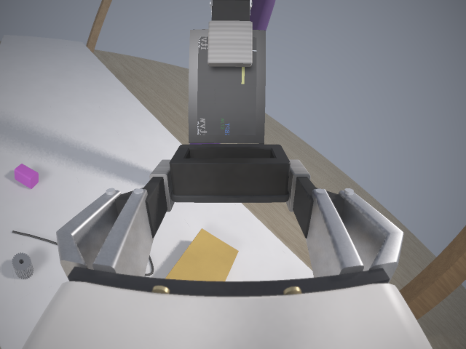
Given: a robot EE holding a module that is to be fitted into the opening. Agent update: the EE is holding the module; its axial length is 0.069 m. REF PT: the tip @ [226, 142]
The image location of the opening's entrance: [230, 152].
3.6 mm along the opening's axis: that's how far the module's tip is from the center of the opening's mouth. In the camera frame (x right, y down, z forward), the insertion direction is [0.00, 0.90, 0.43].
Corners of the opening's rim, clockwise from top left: [189, 148], [270, 147], [274, 157], [184, 157]
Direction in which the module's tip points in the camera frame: [-0.01, 0.97, 0.24]
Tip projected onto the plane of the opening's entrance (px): [226, 147]
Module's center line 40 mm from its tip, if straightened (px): [225, 75]

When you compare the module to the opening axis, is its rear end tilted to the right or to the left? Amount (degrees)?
Right, 1.0 degrees

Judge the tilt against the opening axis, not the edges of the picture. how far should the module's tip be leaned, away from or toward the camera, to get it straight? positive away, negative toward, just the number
+11.8°

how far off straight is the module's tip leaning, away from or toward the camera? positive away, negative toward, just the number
-11.8°

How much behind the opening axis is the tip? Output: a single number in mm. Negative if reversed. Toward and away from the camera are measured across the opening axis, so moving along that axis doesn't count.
+8

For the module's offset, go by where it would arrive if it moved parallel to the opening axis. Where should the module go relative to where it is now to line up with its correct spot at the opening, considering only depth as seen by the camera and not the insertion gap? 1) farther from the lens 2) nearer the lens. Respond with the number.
2
